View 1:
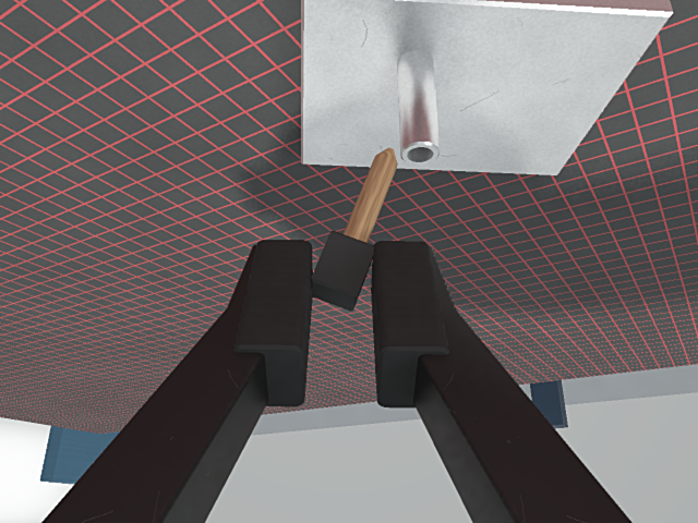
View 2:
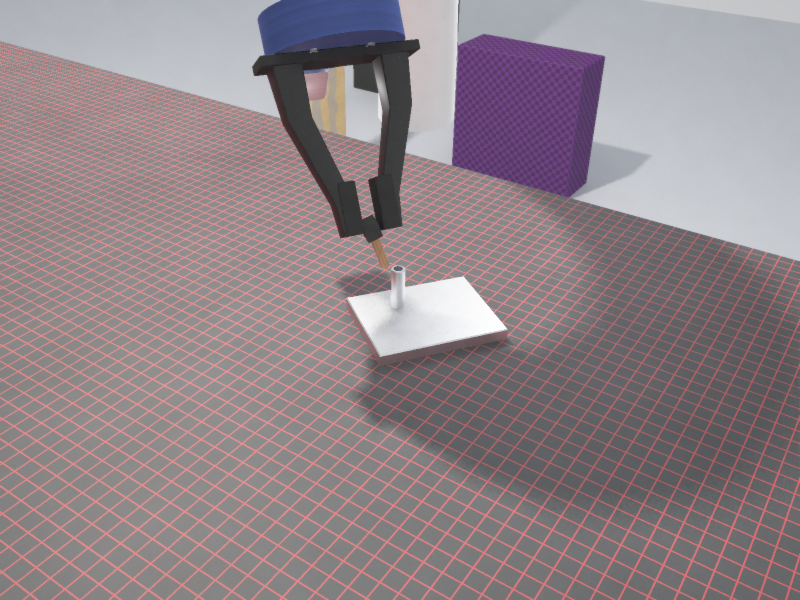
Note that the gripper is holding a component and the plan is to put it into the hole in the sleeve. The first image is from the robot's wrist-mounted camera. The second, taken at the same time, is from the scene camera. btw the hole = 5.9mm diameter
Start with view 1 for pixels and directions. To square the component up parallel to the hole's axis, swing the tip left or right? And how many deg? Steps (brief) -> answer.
Tip at [390, 150]
30 mm back along its center line: [344, 267]
If it were straight, that would be at [394, 275]
The difference has a component of 49.7 px left
At about 5.01 px/mm, that's 49.7 / 5.01 = 9.9 mm
Its rear end leans asin(9.9 / 30) = 19° that way, so its tip points right
So: Left, 19°
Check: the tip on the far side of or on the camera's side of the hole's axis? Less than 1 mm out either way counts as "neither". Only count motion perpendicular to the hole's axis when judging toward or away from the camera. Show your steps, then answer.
View 1: tip at [390, 150], hole at [420, 154]
View 2: tip at [386, 268], hole at [398, 268]
Let g be the gap along the axis, d the offset away from view 1's camera, and s the offset to the right in view 1
s ≈ -6.5 mm
In view 1 it looks -1.5 mm out along the axis: 0.82 g + 0.57 d + 0.02 s = -1.5
In view 2 it looks 0.0 mm out along the axis: 0.86 g - 0.44 d + 0.27 s = 0.0
Solving: g = 0.5 mm, d = -3.1 mm
So: Camera's side
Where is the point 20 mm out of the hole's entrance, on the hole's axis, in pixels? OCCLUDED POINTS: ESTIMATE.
[424, 234]
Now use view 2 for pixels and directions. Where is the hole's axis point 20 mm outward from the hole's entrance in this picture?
[398, 239]
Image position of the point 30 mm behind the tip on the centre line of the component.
[371, 230]
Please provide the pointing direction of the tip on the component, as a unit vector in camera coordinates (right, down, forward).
[0.29, 0.72, 0.63]
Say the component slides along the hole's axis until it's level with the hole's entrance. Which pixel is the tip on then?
[386, 269]
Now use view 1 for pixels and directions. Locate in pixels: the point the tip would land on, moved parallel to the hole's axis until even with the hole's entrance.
[390, 148]
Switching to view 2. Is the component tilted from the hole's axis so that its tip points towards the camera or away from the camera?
Away
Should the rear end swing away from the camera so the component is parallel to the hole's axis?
Yes
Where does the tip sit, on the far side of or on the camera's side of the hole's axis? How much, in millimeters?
Camera's side, 0.6 mm
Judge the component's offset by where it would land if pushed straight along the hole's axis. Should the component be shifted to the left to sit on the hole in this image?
No
